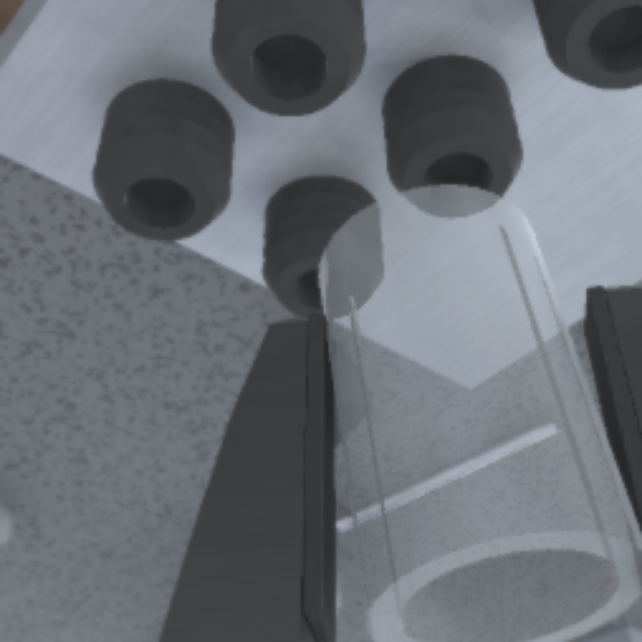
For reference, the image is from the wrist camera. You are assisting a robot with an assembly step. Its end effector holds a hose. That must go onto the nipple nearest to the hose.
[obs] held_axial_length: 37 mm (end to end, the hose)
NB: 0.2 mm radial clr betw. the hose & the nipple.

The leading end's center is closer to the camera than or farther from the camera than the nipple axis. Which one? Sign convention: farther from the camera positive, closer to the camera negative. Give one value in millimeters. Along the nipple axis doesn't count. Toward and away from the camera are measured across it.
-7.6
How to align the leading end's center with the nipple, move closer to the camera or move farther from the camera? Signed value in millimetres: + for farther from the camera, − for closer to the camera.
+7.6
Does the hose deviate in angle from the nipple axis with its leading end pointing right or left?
left
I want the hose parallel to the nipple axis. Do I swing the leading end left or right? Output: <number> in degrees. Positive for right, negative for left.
+5
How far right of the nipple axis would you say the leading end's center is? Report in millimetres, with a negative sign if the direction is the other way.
-4.7
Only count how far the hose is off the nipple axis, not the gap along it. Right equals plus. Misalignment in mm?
-4.7 mm
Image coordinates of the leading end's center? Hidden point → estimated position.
[427, 264]
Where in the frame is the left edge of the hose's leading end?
[320, 287]
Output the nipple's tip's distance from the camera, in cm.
11.9 cm
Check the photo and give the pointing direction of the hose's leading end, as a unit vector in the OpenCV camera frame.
[-0.14, -0.73, 0.67]
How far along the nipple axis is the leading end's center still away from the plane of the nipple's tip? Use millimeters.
20.2 mm
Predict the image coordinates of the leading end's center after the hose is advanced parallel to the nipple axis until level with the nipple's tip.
[412, 138]
